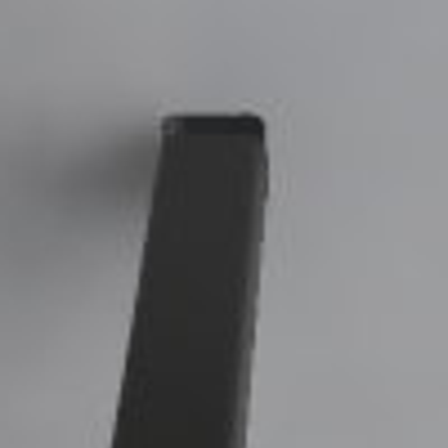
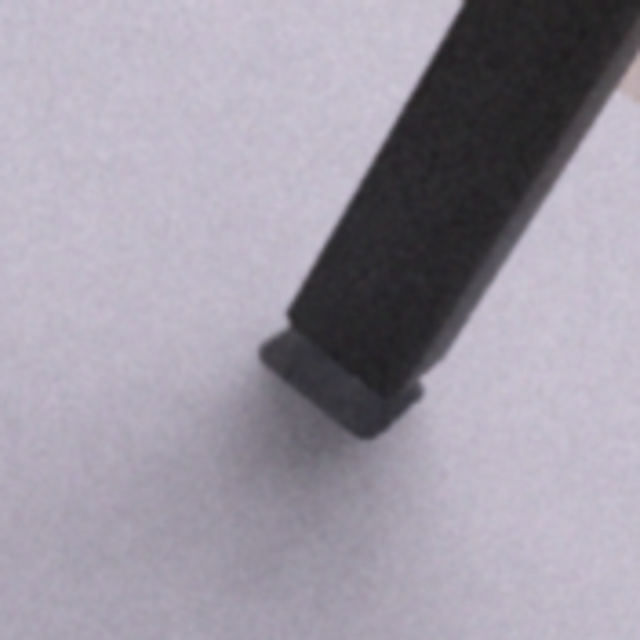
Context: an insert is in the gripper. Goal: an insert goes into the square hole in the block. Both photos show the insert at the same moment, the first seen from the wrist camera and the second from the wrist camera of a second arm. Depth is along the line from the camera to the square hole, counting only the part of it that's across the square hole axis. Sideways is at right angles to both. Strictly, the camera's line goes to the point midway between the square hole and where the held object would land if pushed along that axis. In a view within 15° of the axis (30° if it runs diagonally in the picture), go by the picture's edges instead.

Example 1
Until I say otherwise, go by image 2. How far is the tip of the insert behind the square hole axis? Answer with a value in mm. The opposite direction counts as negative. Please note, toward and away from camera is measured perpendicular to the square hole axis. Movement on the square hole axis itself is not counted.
0
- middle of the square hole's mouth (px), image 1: [214, 161]
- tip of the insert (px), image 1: [213, 177]
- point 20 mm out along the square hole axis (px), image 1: [196, 308]
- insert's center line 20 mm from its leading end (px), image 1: [195, 327]
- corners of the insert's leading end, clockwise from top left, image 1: [160, 132], [262, 132], [266, 221], [166, 222]
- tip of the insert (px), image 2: [364, 337]
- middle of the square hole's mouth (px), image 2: [342, 371]
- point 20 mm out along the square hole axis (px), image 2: [538, 50]
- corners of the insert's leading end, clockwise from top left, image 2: [276, 319], [340, 269], [449, 355], [389, 408]
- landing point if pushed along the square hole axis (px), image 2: [344, 371]
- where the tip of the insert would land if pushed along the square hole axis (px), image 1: [215, 162]
